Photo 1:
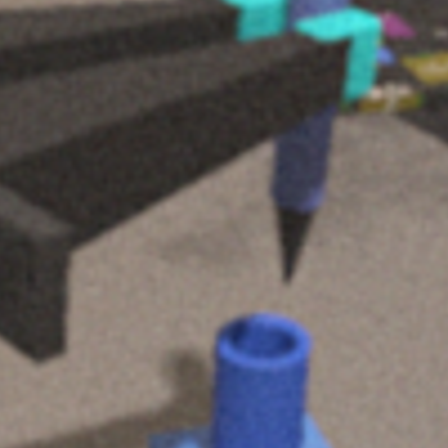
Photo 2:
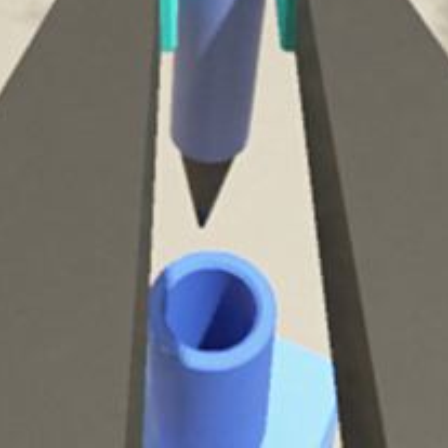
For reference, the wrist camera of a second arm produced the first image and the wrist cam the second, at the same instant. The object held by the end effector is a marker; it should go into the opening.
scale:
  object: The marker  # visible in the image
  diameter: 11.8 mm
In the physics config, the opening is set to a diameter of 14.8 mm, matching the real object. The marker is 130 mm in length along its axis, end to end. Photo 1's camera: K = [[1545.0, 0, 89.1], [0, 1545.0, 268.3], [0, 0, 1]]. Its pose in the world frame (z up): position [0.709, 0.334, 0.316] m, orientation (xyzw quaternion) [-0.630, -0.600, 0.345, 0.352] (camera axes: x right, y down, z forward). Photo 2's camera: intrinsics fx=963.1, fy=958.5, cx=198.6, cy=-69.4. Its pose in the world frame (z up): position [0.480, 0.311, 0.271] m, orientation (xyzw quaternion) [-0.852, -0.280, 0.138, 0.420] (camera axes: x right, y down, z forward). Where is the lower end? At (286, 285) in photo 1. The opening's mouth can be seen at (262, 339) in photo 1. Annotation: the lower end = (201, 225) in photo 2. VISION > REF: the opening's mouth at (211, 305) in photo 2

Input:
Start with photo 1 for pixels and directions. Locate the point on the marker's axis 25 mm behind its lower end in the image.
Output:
(297, 186)

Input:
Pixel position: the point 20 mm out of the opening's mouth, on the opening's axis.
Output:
(266, 259)

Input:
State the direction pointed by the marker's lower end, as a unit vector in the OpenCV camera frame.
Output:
[-0.02, 0.84, 0.55]

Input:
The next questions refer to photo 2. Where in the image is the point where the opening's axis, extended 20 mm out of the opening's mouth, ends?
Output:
(212, 230)

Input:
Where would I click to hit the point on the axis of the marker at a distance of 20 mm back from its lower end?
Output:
(208, 143)

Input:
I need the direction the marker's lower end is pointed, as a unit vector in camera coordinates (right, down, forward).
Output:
[-0.05, 0.79, 0.60]

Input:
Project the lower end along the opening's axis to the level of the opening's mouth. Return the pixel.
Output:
(201, 260)

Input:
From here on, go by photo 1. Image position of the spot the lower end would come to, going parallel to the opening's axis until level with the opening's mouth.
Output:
(284, 322)

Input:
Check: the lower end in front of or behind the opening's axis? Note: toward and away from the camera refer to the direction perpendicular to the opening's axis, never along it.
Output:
behind

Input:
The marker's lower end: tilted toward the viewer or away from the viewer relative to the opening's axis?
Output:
away

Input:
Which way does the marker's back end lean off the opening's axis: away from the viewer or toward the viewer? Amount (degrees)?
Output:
2° toward

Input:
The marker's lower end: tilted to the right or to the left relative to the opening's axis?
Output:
left
